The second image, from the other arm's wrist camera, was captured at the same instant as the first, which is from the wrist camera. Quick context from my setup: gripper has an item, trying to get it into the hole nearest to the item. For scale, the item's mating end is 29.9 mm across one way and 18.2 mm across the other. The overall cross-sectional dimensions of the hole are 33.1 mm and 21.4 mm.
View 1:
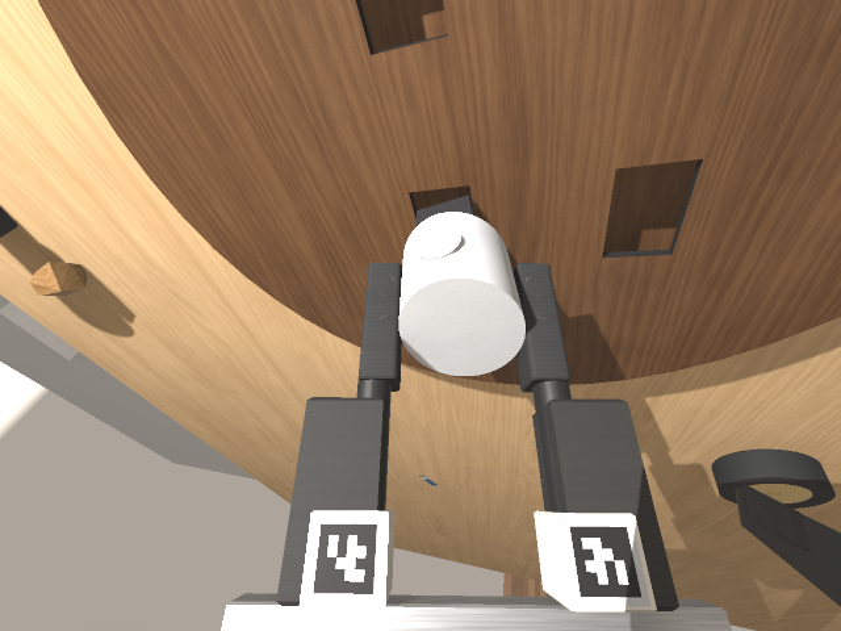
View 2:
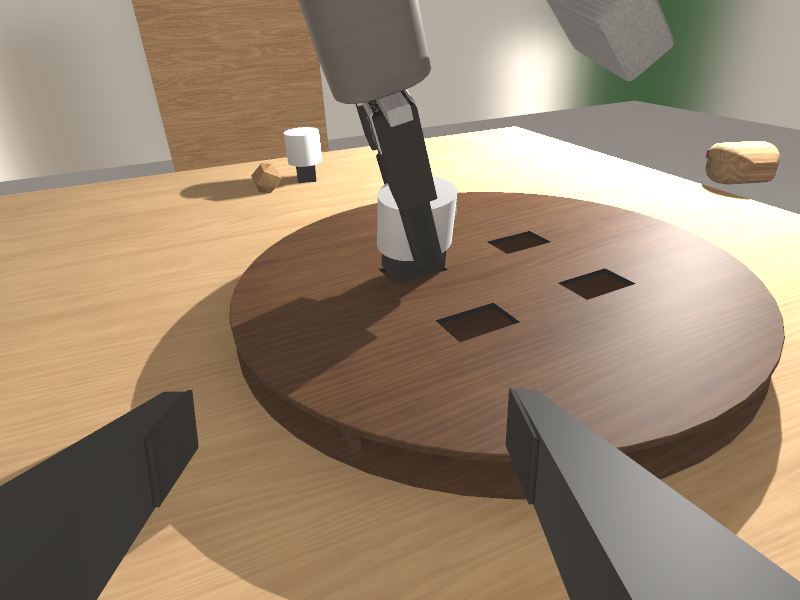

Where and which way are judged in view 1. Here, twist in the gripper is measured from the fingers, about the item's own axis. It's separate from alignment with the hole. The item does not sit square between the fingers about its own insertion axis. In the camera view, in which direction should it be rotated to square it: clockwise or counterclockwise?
Clockwise

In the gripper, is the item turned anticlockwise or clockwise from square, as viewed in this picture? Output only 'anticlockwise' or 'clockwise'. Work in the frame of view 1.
anticlockwise

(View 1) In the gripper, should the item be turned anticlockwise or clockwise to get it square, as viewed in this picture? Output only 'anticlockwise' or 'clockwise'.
clockwise

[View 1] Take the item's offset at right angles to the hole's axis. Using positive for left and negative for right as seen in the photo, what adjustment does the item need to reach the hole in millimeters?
+2.9 mm

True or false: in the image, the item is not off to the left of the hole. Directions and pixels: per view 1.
True

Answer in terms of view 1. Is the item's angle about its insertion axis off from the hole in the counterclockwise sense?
Yes.

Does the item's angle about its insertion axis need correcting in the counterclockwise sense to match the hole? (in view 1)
No.

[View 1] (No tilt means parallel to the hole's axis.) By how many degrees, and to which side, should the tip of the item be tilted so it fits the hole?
11.0° to the right

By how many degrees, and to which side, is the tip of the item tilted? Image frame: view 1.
11.0° to the left

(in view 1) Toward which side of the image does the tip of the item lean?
Left

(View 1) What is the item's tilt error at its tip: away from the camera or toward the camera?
The tip is off by 3.8° away from the camera.
